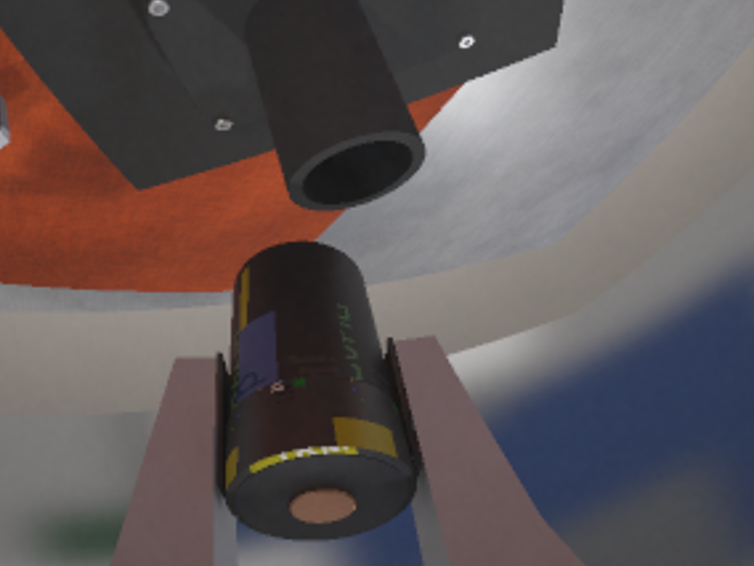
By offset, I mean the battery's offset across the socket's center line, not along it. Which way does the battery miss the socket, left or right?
left

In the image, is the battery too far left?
Yes

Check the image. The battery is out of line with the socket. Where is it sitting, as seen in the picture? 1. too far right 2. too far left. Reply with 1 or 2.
2

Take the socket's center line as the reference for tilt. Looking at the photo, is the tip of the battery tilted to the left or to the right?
To the right.

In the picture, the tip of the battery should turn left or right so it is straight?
left

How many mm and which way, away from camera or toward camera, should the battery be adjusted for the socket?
7.1 mm away from the camera.

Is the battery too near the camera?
Yes

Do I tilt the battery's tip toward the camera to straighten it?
Yes.

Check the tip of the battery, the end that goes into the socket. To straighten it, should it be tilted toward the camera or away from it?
Toward the camera
